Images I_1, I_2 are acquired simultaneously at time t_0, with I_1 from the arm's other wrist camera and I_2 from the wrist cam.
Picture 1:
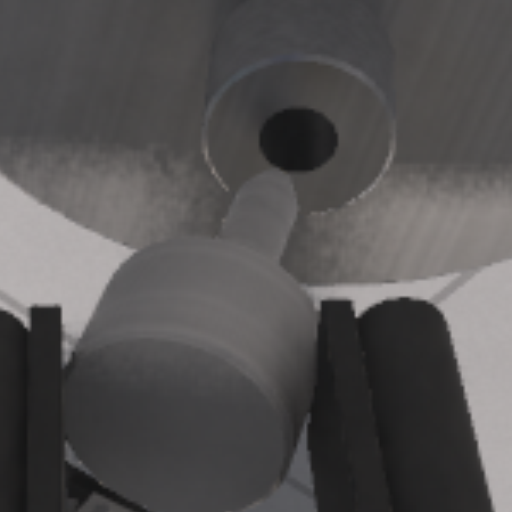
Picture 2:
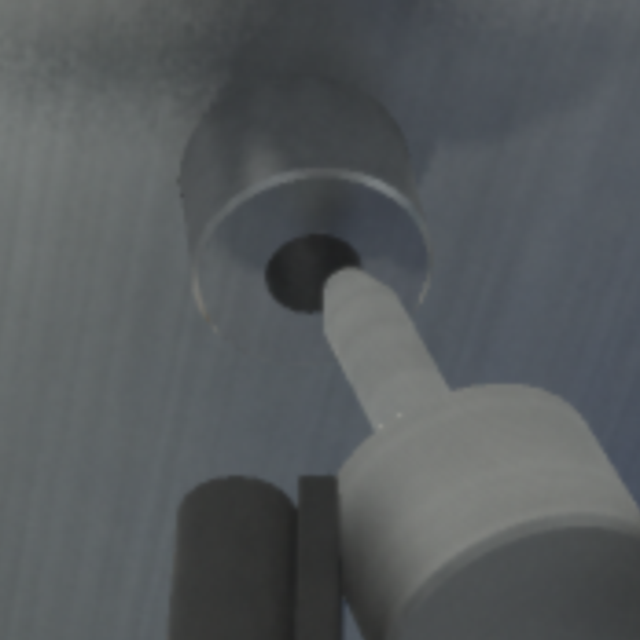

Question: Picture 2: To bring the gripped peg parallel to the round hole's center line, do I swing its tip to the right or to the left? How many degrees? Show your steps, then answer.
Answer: Tip at [346, 287]
30 mm back along its center line: [527, 625]
If it were straight, that would be at [418, 631]
The difference has a component of 109.0 px to the right
At about 19.12 px/mm, that's 109.0 / 19.12 = 5.7 mm
Its rear end leans asin(5.7 / 30) = 11° that way, so its tip points to the left
Answer: 11 degrees right
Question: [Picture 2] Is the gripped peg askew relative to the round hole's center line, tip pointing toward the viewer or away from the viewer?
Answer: toward
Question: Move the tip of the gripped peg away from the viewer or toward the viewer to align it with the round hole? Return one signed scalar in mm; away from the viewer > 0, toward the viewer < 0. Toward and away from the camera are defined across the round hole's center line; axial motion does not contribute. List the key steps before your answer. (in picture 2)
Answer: Picture 2: tip at [346, 287], round hole at [313, 274]
Picture 1: tip at [275, 184], round hole at [298, 140]
Let g be the gap along the axis, d the offset away from picture 2's camera, and s the offset to the right in picture 2
s ≈ 1.8 mm
In picture 2 it looks 1.1 mm out along the axis: 0.6 g + 0.8 d - 0.01 s = 1.1
In picture 1 it looks 3.5 mm out along the axis: 0.56 g - 0.83 d + 0.08 s = 3.5
Solving: g = 3.8 mm, d = -1.5 mm
Answer: 1.5
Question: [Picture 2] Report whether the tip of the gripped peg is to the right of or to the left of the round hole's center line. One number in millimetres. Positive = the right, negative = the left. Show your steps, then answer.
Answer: Tip at [346, 287], round hole at [313, 274]
Gap along the axis ≈ 3.8 mm
Pushed straight in, it lands at [338, 250]
Its miss has a component of 28.8 px to the right
Scale that way ≈ 15.77 px/mm
Offset = 28.8 / 15.77 = 1.8 mm
Answer: 1.8
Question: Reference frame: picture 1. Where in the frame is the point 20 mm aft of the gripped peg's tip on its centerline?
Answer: [211, 335]
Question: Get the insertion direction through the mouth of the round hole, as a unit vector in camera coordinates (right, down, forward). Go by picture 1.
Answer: [0.11, -0.66, 0.74]
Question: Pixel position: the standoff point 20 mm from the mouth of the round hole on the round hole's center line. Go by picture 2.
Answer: [353, 482]
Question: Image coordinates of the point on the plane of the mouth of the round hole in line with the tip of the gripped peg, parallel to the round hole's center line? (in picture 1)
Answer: [276, 156]
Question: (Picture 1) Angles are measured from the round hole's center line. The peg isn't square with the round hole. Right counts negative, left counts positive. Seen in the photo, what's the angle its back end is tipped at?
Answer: 11°
